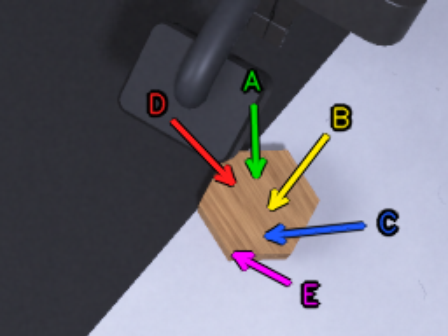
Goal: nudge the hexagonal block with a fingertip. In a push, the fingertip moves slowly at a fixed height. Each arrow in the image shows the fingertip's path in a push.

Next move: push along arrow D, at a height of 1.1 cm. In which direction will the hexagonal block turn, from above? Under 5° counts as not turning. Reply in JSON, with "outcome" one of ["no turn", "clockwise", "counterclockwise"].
{"outcome": "no turn"}
